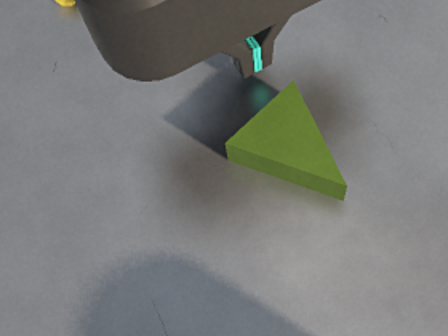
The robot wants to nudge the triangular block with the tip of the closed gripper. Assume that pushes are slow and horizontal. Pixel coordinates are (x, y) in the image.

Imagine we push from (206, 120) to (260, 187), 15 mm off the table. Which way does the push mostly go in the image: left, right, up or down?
down

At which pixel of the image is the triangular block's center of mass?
(288, 144)

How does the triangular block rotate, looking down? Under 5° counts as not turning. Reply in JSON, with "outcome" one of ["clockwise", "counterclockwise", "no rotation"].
{"outcome": "counterclockwise"}
